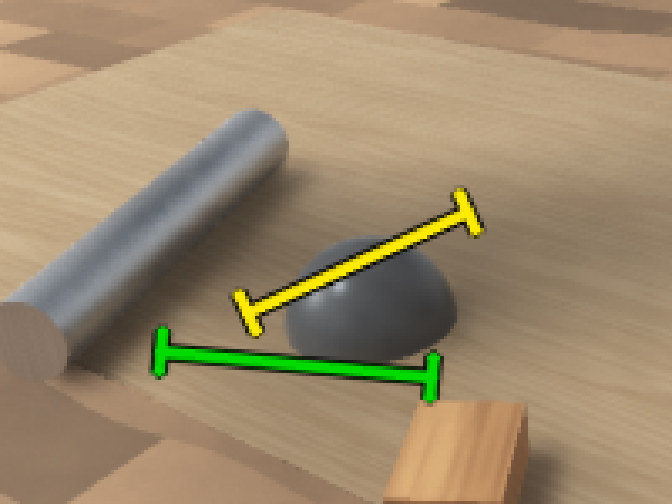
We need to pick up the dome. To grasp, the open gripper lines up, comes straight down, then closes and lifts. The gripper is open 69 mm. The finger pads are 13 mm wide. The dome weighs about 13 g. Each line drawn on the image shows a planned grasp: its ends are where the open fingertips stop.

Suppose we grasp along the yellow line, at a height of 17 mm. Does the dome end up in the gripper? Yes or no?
No
